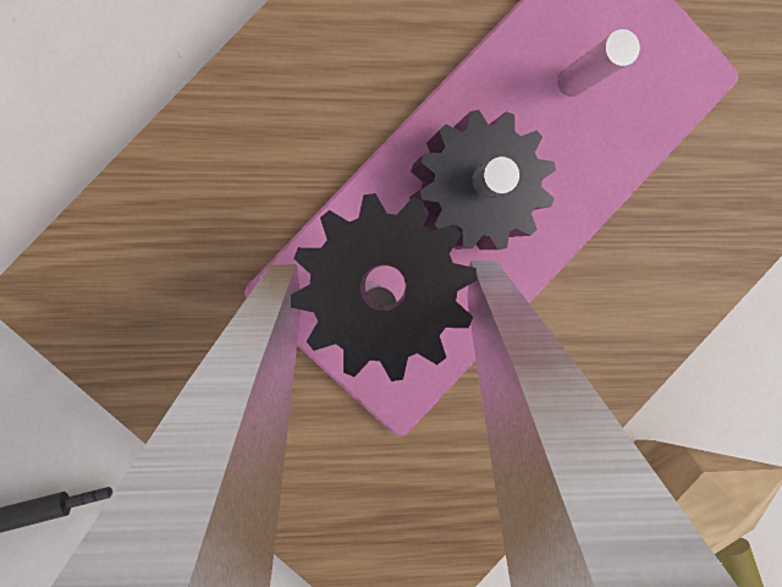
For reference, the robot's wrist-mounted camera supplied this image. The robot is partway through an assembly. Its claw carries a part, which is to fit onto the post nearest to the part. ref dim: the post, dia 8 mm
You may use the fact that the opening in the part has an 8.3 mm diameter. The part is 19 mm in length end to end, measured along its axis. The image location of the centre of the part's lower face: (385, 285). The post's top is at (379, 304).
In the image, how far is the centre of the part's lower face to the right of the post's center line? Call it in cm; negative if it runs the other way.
0.05
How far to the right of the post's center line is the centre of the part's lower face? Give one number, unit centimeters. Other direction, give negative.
0.05
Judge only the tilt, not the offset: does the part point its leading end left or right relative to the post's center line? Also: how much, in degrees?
7° right
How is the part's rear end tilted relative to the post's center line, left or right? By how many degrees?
7° left
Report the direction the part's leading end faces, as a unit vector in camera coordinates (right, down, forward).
[0.01, -0.03, 1.00]
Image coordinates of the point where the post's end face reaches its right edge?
(396, 304)
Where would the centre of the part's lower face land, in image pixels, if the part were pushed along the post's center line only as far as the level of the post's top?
(381, 283)
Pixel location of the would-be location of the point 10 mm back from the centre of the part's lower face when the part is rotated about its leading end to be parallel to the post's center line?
(390, 288)
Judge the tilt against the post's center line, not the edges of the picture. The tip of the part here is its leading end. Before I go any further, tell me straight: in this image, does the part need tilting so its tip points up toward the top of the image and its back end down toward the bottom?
Yes
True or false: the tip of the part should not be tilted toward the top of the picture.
False
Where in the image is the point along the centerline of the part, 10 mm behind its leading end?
(384, 286)
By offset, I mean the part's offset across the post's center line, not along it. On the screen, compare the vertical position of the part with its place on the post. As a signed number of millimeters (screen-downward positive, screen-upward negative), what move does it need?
+4.7 mm
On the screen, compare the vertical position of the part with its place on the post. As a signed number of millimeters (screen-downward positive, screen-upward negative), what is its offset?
-4.7 mm
